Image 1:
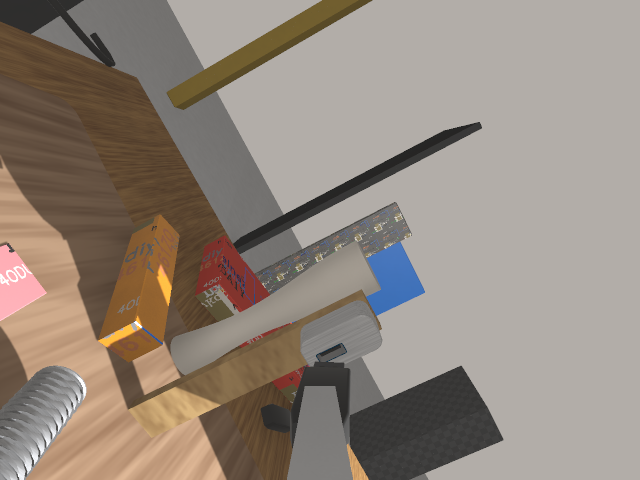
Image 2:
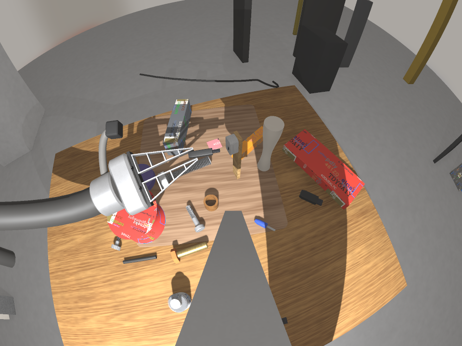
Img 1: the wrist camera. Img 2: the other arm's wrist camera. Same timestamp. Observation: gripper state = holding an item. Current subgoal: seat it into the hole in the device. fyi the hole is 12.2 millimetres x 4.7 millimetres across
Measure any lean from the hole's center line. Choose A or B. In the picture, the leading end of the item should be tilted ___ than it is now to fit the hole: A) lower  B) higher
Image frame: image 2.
B

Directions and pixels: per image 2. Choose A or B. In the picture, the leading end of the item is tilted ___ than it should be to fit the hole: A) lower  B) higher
A

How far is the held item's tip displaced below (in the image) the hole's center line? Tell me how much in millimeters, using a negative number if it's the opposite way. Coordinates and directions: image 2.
-2.7

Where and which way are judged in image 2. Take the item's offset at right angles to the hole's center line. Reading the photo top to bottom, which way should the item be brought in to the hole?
Toward the bottom

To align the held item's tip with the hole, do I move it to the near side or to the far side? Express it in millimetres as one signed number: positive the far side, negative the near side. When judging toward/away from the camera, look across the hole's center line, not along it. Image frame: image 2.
-1.9

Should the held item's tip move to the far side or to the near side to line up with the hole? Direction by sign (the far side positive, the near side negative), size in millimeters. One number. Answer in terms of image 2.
-1.9

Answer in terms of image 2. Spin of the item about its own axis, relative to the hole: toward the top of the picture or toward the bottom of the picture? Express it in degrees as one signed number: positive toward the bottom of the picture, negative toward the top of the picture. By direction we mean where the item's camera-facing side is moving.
28

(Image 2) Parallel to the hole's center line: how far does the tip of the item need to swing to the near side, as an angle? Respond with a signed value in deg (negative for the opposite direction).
-8

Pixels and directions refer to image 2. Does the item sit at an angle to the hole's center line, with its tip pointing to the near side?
yes
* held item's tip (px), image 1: x=329, y=367
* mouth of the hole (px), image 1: x=331, y=353
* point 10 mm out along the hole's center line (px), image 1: x=333, y=367
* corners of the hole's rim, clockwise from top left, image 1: x=316, y=355, x=341, y=343, x=346, y=351, x=321, y=363
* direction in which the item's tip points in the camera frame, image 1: [0.09, -0.08, 0.99]
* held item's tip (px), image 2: x=219, y=150
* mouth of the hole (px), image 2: x=228, y=148
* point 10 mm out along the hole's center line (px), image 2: x=222, y=151
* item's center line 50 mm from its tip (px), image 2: x=189, y=155
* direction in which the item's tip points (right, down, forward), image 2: [0.98, -0.16, 0.10]
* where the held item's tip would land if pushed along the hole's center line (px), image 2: x=227, y=147
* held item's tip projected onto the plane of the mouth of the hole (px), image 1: x=327, y=348

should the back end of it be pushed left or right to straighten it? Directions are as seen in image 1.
right

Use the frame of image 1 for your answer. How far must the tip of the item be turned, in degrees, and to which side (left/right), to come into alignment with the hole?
6 degrees, left

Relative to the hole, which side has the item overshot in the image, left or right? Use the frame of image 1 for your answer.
Left
